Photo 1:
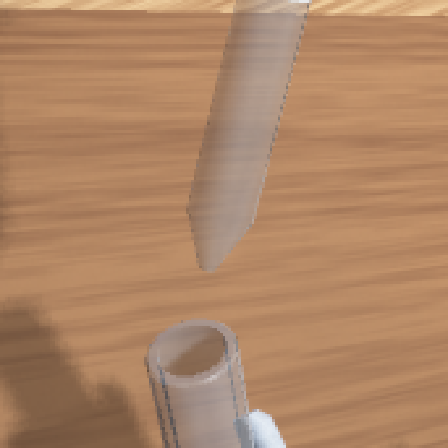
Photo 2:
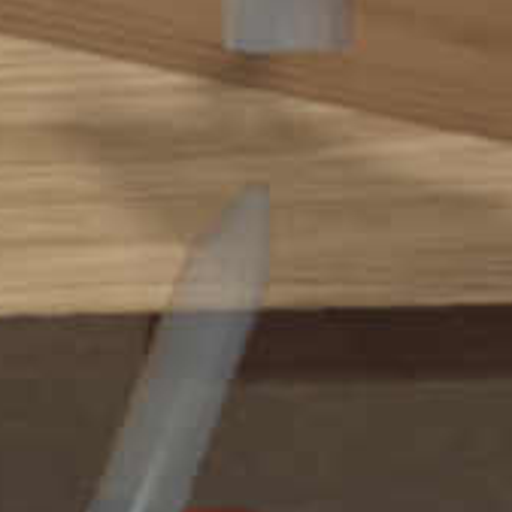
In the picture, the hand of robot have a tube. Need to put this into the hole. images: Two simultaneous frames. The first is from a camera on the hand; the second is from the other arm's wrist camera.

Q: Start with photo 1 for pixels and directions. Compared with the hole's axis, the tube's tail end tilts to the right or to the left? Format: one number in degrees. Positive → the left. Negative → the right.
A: -21
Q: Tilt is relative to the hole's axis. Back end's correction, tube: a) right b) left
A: b
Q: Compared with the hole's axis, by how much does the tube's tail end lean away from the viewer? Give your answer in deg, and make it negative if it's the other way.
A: 8
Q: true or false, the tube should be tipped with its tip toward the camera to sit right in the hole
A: false
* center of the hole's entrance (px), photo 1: (191, 349)
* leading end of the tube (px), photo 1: (207, 267)
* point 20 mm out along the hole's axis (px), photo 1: (170, 237)
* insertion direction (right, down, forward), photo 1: [0.07, 0.89, 0.45]
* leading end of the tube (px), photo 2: (259, 186)
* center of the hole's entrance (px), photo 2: (288, 46)
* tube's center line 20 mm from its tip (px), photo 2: (191, 361)
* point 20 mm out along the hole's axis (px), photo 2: (293, 235)
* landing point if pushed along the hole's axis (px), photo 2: (255, 49)
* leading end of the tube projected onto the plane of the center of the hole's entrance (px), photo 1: (220, 345)
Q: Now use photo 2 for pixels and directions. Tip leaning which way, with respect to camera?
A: Away from the camera.
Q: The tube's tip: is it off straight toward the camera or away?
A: Away, by 2°.
